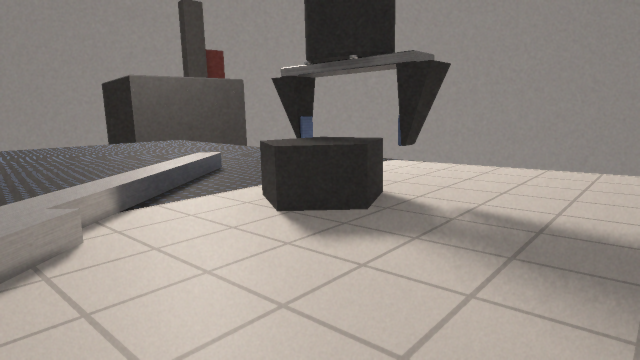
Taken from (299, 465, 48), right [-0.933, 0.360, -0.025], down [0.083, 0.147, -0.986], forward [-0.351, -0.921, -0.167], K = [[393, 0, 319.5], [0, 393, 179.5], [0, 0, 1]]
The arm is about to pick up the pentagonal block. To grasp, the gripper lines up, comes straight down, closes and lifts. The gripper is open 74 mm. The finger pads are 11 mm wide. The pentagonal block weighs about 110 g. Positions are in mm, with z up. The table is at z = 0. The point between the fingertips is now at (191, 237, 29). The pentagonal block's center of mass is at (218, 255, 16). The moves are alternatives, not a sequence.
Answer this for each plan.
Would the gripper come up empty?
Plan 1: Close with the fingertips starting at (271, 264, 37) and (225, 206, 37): Yes
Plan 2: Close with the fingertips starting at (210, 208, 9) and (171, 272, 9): No
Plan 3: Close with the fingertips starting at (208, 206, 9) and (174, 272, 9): No
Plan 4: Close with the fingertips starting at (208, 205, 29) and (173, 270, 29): No
